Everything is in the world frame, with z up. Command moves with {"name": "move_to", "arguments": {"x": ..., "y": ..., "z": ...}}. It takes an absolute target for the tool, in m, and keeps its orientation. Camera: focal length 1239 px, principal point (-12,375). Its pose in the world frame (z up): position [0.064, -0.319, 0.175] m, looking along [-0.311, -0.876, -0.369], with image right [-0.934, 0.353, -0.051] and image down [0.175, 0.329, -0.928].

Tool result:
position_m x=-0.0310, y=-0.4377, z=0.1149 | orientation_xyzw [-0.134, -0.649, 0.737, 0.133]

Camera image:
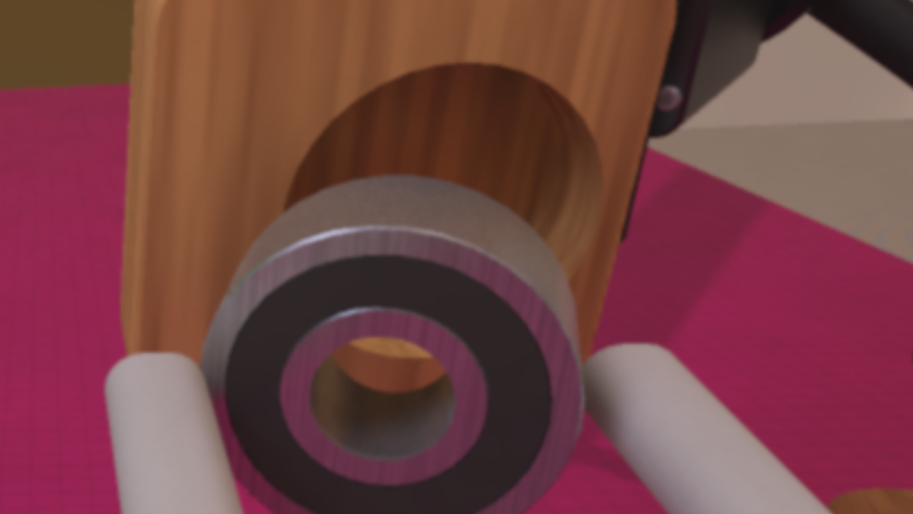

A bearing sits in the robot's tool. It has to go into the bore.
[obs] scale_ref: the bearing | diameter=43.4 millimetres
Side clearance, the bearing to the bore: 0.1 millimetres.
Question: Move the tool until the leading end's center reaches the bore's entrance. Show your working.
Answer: Now at x=-0.0310, y=-0.4377, z=0.1149
Move by x=-0.0156, y=-0.0112, z=0.0109
x: -0.0310 - 0.0156 = -0.0466
y: -0.4377 - 0.0112 = -0.4489
z: 0.1149 + 0.0109 = 0.1258
Final answer: {"name": "move_to", "arguments": {"x": -0.0466, "y": -0.4489, "z": 0.1258}}
